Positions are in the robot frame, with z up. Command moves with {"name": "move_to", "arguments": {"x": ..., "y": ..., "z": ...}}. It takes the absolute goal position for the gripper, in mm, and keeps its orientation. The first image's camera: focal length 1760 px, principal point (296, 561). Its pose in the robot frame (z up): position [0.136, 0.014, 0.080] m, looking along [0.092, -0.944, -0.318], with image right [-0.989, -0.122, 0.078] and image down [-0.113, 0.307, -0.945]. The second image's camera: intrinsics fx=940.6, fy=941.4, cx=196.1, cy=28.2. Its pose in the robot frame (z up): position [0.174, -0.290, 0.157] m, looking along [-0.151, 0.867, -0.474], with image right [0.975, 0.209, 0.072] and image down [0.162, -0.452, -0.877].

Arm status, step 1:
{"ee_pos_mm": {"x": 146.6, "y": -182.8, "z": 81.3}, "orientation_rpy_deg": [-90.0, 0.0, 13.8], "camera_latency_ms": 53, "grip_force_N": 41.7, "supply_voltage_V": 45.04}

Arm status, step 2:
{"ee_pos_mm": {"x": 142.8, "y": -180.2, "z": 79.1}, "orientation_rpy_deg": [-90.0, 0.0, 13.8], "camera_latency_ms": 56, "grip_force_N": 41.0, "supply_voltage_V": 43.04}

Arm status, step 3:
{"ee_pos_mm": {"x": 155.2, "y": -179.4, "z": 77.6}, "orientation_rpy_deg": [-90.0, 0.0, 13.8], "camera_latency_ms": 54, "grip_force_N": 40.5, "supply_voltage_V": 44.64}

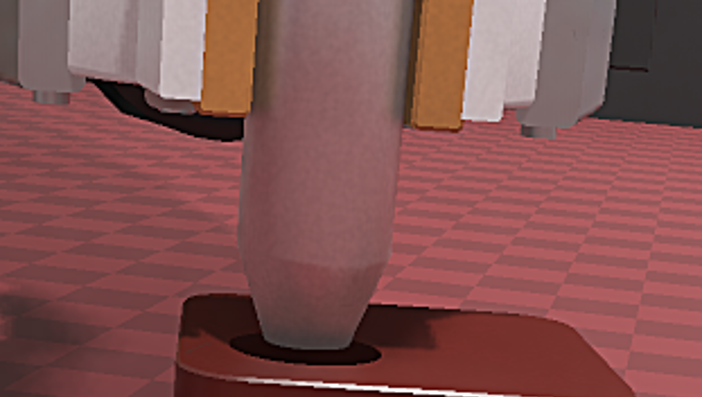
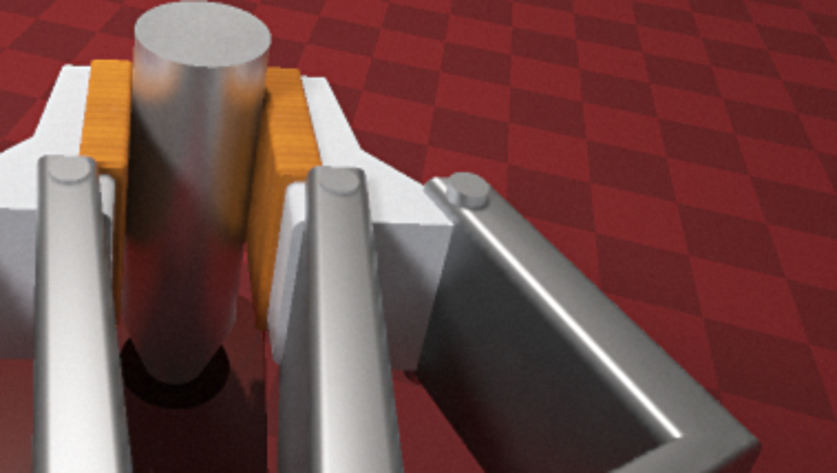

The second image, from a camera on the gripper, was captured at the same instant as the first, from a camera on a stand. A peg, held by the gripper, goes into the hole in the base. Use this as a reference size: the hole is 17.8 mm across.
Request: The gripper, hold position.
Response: {"name": "move_to", "arguments": {"x": 155.2, "y": -179.4, "z": 77.6}}
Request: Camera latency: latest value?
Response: 54 ms
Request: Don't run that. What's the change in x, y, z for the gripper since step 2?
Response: {"x": 12.4, "y": 0.8, "z": -1.5}
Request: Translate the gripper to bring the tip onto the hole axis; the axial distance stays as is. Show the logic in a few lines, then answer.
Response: Now at {"x": 155.2, "y": -179.4, "z": 77.6}
Move by {"x": 0.1, "y": 0.0, "z": 0.0}
x: 155.2 + 0.1 = 155.3
y: -179.4 + 0.0 = -179.4
z: 77.6 + 0.0 = 77.6
Answer: {"name": "move_to", "arguments": {"x": 155.3, "y": -179.4, "z": 77.6}}
